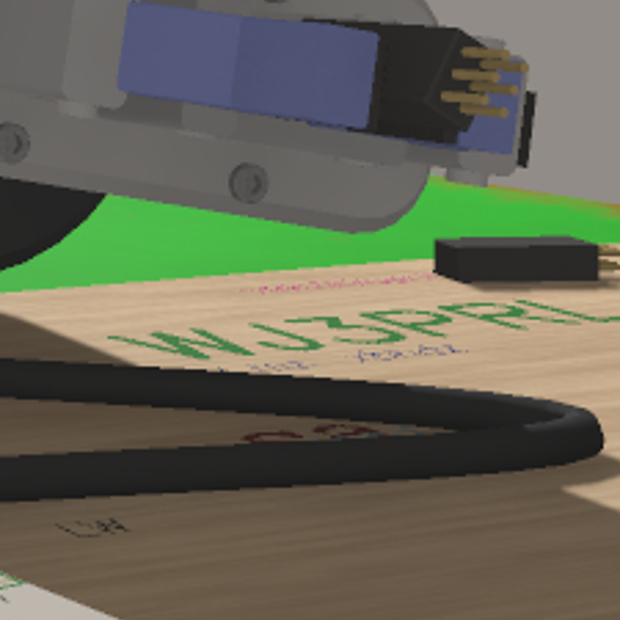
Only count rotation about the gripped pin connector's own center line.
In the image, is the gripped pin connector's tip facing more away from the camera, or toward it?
toward
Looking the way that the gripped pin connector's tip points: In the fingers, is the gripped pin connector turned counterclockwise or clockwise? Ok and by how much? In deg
counterclockwise, 21°
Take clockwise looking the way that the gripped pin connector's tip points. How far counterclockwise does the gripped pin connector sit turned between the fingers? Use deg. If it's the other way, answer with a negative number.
21
